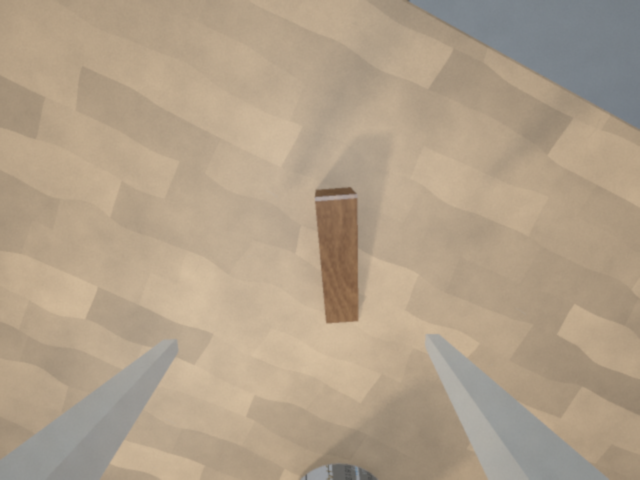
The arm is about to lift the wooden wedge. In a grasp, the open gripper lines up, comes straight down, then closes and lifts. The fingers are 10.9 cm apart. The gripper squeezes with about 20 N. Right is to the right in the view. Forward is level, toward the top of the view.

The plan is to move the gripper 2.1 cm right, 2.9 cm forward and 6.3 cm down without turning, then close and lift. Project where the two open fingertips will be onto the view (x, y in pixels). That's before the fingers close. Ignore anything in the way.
[248, 245] and [433, 241]

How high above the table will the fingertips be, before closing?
2.1 cm

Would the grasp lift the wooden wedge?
Yes
